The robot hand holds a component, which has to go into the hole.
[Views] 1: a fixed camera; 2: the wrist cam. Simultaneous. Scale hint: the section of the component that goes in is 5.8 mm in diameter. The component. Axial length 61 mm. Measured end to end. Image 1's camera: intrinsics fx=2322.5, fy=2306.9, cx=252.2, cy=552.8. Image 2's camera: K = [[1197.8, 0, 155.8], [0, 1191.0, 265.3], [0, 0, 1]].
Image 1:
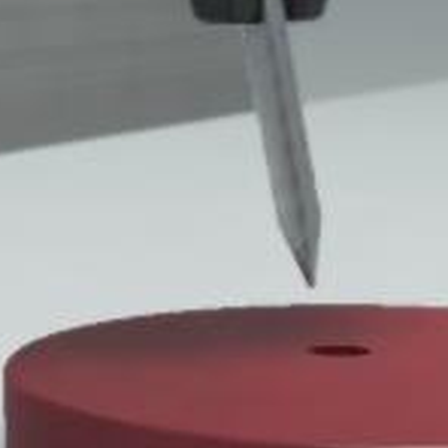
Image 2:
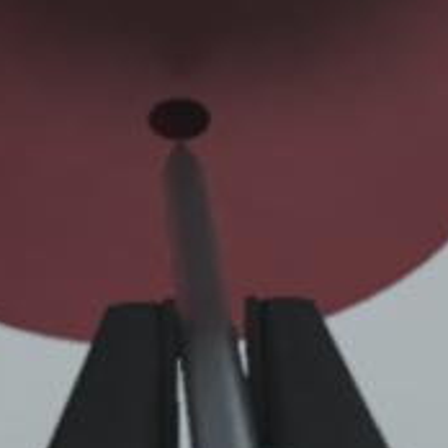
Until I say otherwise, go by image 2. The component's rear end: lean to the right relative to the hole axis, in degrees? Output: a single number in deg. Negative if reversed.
+4
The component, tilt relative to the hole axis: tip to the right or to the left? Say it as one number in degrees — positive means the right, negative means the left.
-4
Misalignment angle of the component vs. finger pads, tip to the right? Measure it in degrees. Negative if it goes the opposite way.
-4
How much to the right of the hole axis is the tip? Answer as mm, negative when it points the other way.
-0.1
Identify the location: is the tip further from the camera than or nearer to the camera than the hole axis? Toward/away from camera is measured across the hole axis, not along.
Nearer
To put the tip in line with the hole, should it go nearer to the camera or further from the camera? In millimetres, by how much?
4.4 mm further
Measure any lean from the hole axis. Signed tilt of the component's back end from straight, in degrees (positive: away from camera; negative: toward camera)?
-18°
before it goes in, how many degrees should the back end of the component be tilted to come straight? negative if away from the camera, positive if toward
-18°
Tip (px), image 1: (312, 287)
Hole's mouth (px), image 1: (339, 350)
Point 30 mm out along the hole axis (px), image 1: (345, 112)
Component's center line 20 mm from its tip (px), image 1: (283, 133)
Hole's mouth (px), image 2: (179, 119)
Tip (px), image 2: (178, 141)
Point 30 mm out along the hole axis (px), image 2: (182, 316)
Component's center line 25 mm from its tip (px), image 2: (196, 263)
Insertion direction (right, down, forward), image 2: [0.00, -0.81, 0.58]
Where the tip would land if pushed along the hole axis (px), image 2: (177, 95)
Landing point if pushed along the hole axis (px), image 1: (310, 346)
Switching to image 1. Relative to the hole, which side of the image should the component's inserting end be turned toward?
Left
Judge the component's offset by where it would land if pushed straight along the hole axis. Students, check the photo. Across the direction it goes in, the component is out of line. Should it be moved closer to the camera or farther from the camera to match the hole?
Closer
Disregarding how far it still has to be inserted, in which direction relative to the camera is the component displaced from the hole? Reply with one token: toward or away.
away
